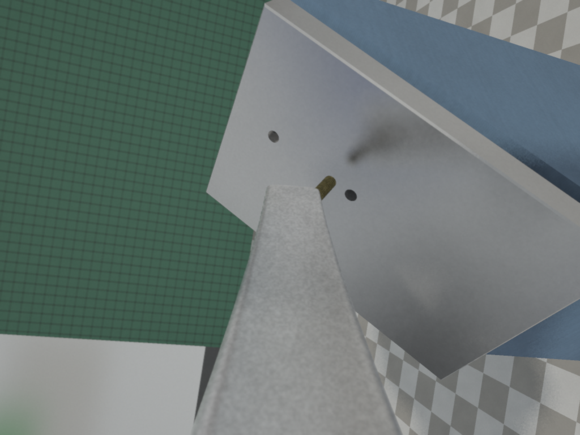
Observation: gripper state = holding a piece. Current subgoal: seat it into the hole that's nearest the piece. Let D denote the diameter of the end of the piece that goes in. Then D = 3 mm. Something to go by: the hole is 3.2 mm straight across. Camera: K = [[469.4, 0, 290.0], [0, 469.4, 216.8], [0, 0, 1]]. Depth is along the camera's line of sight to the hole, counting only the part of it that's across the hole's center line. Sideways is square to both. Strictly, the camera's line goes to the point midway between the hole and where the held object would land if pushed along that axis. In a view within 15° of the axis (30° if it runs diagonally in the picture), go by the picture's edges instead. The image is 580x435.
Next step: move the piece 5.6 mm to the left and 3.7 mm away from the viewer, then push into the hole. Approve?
Not yet. That move goes the wrong way. Shift the piece 5.6 mm to the right and 3.7 mm away from the viewer. Then slide it straight in.

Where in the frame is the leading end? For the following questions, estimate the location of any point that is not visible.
(330, 181)

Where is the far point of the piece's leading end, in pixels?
(327, 185)

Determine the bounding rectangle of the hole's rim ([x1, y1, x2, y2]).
[344, 189, 356, 201]

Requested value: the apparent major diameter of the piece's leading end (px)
13

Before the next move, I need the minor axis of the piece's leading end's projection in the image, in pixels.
10

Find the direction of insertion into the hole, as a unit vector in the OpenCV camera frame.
[0.53, -0.53, 0.66]

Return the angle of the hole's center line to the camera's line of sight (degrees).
42

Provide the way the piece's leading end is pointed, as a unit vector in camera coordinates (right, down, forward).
[0.50, -0.53, 0.69]

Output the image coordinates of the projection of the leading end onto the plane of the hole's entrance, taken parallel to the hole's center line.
(341, 170)
